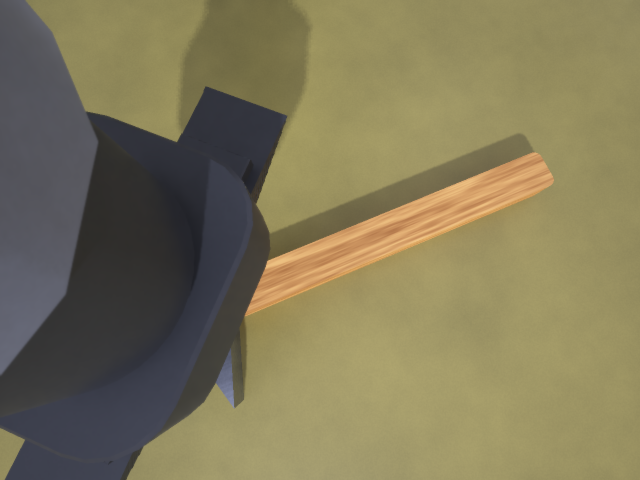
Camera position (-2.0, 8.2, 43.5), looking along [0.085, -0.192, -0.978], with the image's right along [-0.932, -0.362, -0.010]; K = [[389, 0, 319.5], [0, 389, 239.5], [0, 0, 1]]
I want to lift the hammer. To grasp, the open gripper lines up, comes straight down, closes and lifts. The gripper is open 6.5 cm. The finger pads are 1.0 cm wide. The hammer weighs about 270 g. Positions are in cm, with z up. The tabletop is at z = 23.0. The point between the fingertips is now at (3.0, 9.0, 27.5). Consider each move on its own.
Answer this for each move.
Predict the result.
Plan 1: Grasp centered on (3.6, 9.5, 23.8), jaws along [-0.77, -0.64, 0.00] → A finger hits the hammer on the way in.
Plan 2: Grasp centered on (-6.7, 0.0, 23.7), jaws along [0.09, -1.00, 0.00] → It swings in the fingers, since they grip too far from its center of mass.
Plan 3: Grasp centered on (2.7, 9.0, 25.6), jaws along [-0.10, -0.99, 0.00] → The fingers miss it, and close on air.
